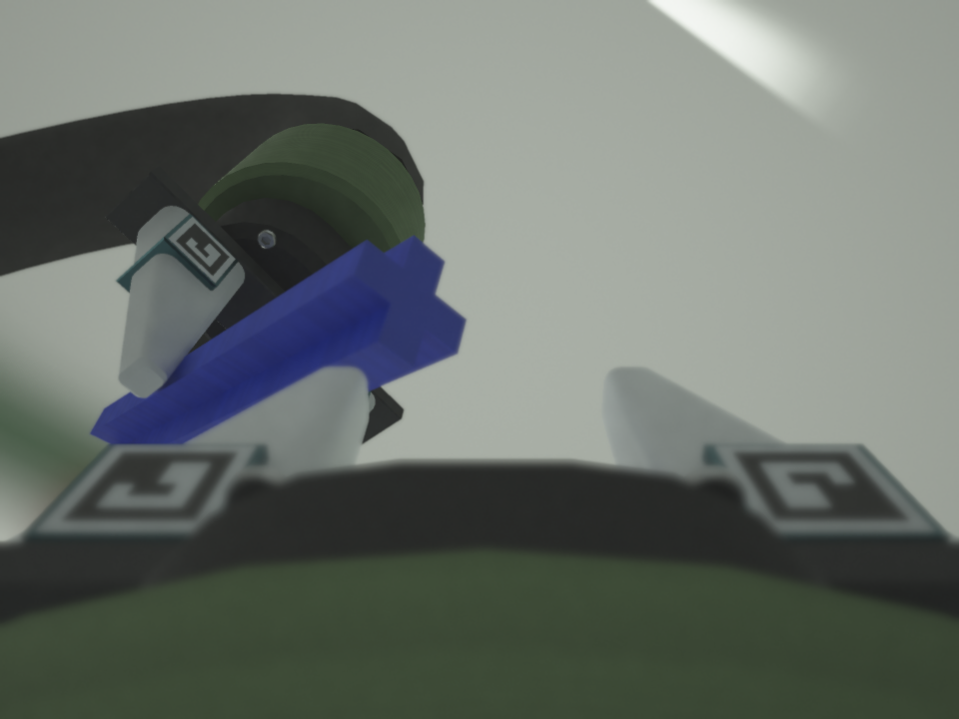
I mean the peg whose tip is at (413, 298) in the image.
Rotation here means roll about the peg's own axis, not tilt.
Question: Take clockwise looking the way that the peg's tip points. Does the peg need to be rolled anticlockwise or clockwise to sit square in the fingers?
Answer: anticlockwise
